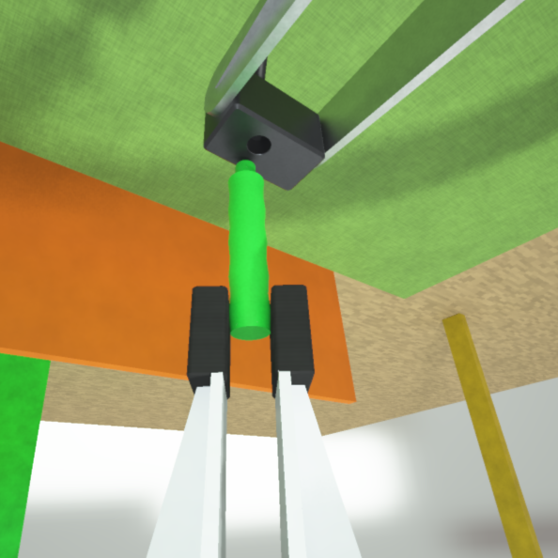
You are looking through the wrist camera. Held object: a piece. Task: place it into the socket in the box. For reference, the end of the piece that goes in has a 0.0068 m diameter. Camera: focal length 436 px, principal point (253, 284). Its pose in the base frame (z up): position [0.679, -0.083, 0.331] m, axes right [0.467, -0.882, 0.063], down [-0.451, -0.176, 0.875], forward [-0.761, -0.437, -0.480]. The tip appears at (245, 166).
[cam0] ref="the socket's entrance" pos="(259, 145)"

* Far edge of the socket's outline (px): (259, 154)
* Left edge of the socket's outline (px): (247, 145)
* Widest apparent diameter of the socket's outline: 24 px
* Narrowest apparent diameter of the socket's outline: 19 px
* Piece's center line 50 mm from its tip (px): (249, 300)
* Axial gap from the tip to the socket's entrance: 2.4 mm
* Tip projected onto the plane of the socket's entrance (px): (245, 161)
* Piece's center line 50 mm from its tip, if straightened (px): (246, 294)
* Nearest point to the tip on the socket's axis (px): (259, 150)

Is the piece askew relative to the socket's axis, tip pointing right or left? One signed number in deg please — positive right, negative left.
-1

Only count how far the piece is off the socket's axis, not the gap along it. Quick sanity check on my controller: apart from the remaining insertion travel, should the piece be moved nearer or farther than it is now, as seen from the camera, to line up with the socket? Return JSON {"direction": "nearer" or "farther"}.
{"direction": "nearer"}

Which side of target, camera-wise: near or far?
Far.

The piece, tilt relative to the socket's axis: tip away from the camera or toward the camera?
Toward

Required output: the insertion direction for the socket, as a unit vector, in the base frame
[-0.02, -0.06, -1.00]

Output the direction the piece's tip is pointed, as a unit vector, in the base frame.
[0.03, -0.02, -1.00]

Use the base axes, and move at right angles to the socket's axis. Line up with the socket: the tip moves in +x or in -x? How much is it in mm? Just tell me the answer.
+x, 8.3 mm

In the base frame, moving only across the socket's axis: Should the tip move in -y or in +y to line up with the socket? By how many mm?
-y, 0.8 mm
